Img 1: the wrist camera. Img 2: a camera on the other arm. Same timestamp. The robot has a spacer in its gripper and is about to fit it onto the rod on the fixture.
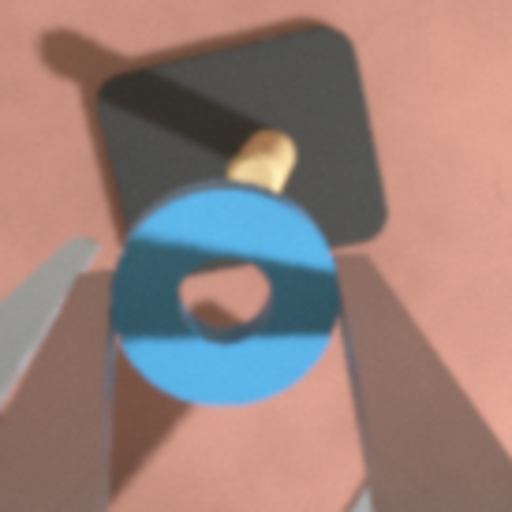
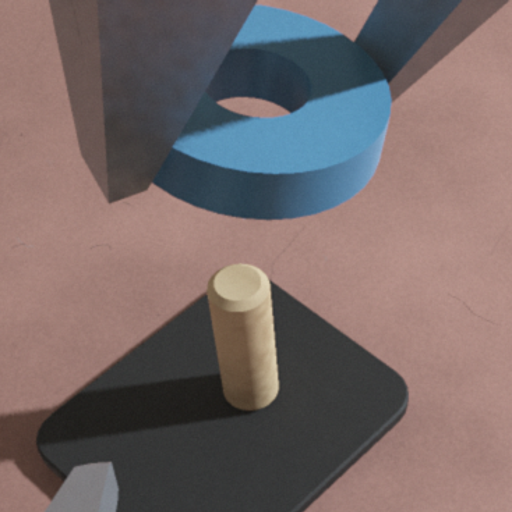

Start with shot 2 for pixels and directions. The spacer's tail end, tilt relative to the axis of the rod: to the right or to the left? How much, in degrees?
10° right
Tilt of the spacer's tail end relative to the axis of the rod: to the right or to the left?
Right
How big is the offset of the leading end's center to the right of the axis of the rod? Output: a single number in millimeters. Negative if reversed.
4.2
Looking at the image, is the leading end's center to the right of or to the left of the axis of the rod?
Right
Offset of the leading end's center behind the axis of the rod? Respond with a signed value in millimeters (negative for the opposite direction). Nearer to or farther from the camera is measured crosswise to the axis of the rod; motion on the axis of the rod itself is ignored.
-8.3
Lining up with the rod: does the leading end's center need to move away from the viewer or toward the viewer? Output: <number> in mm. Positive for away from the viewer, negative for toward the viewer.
8.3
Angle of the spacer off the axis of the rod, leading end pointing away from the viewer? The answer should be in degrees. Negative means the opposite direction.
-2
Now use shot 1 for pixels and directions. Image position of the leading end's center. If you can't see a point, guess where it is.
(224, 285)
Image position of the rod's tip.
(253, 179)
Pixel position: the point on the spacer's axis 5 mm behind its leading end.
(224, 296)
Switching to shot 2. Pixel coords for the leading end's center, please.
(251, 130)
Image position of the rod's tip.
(237, 282)
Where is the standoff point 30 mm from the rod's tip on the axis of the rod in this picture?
(219, 138)
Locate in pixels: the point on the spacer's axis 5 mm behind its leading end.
(254, 97)
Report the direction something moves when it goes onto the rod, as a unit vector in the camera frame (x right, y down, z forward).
[-0.01, 0.55, 0.84]
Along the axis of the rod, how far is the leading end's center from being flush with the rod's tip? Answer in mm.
38.0 mm
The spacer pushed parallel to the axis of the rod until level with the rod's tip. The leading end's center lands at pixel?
(268, 319)
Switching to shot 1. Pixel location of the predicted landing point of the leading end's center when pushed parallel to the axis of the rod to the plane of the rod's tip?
(253, 228)
